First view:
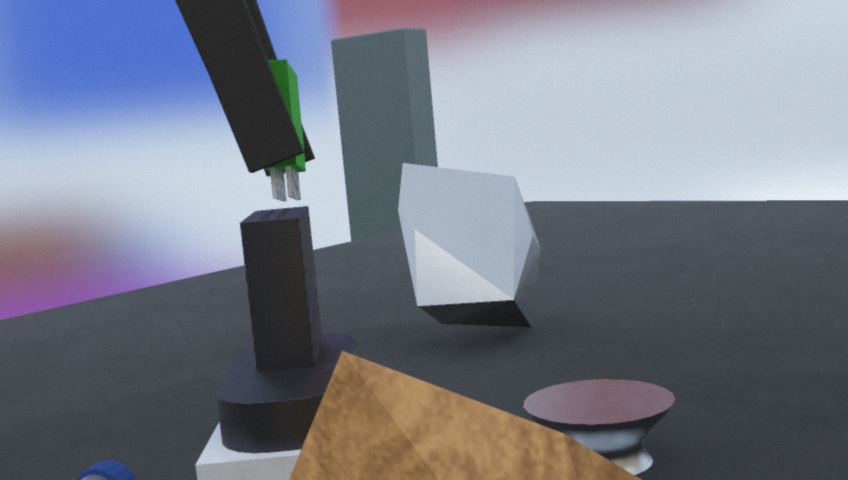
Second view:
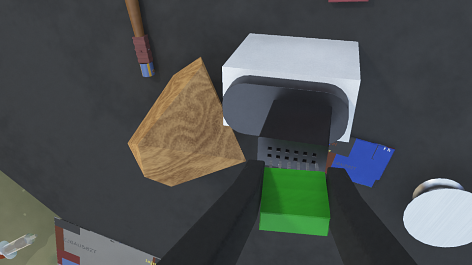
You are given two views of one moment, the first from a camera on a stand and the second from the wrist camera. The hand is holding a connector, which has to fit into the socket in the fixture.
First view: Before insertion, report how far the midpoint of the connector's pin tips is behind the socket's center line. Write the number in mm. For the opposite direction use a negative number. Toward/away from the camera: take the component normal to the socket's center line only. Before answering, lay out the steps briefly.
The first view: leading end at (287, 199), socket at (275, 214)
The second view: leading end at (293, 166), socket at (291, 155)
Let g be the gap along the axis, d the offset away from the first view's camera, and s the offset to the right in the first view
s ≈ 3.0 mm
In the first view it looks 3.2 mm out along the axis: 1.0 g + 0.09 d = 3.2
In the second view it looks 1.7 mm across the axis (right is positive): 0.97 d + 0.23 s = 1.7
Solving: g = 3.1 mm, d = 1.0 mm
Final answer: 1.0
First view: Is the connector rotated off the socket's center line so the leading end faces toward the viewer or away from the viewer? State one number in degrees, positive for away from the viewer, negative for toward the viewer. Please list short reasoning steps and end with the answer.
If it were straight, the connector would be seen about 85° from end-on
It's seen about 93° from end-on
Its back end leans 93 - 85 = 8° away from the viewer, so its leading end points toward the viewer
Final answer: -8
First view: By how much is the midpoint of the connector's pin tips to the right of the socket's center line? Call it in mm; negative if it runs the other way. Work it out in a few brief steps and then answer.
Leading end at (287, 199), socket at (275, 214)
Gap along the axis ≈ 3.1 mm
Pushed straight in, it lands at (288, 212)
Its miss has a component of 13.0 px to the right
Scale that way ≈ 4.28 px/mm
Offset = 13.0 / 4.28 = 3.0 mm
Final answer: 3.0
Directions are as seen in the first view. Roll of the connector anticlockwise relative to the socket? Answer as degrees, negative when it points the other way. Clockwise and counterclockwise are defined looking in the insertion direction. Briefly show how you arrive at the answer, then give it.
Across its leading end, its midline runs from (277, 200) to (296, 198)
Matched to the socket, that would run from (277, 200) to (296, 198)
So it's rolled about 0°
Final answer: 0
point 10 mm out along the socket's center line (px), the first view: (271, 171)
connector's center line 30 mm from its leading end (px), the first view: (275, 72)
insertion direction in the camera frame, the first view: [0.09, 0.99, 0.13]
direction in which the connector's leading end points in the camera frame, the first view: [0.09, 1.00, 0.00]
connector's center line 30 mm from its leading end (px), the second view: (293, 222)
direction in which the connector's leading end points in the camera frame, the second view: [0.12, -0.52, 0.85]
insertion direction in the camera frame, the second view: [0.26, -0.50, 0.83]
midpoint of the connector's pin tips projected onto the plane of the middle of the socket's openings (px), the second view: (294, 161)
